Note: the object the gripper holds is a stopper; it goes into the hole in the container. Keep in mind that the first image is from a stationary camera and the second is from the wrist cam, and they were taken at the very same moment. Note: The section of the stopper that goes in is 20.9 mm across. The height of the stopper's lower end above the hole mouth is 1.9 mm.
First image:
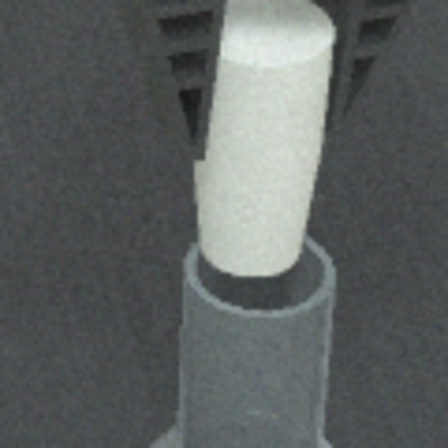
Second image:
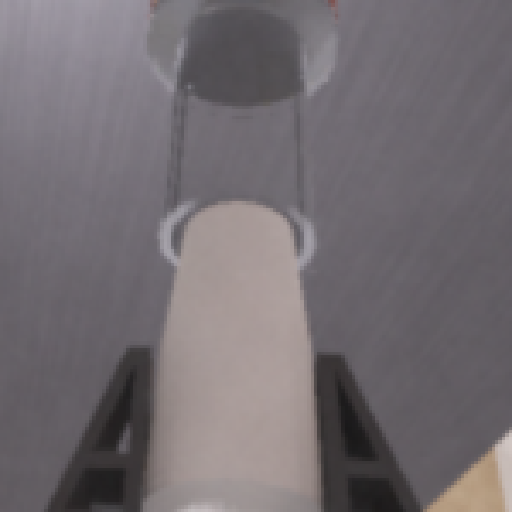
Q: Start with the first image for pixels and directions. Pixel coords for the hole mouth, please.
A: x=259, y=269
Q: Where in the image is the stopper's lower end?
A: x=250, y=245
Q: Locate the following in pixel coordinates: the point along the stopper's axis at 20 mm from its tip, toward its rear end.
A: x=256, y=146
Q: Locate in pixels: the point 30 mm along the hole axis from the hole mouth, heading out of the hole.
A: x=269, y=118
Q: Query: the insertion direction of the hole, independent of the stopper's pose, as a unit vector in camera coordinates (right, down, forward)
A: [0.00, 0.87, 0.49]
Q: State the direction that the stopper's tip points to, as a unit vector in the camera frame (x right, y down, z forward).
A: [0.00, 0.87, 0.49]
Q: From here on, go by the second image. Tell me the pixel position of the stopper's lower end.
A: x=238, y=236
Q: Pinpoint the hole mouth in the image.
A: x=237, y=242
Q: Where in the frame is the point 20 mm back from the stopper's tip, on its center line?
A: x=235, y=351
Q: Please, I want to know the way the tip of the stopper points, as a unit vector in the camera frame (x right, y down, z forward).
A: [0.05, -0.73, 0.68]
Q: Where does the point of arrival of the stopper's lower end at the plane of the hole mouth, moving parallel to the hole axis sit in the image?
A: x=238, y=226
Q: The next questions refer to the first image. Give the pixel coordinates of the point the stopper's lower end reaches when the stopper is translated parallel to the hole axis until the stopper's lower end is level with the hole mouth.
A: x=249, y=255
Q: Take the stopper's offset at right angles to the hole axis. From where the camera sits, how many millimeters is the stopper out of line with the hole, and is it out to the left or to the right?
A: 1.8 mm, to the left
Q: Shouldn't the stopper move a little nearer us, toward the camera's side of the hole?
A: Yes
